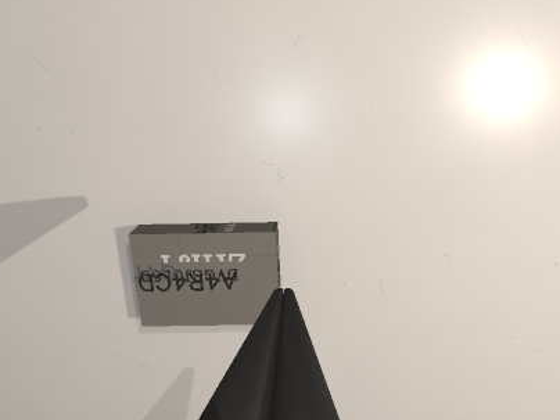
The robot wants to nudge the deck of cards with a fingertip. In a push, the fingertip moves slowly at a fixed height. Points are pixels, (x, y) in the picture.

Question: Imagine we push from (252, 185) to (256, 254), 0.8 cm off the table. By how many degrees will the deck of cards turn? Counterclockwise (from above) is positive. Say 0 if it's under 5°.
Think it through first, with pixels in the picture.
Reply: In the picture, it goes mostly down.
The center of mass is at (209, 274).
The push's line passes right of the center of mass.
Pushing down, right of the center of mass, turns it clockwise.
Answer: -20
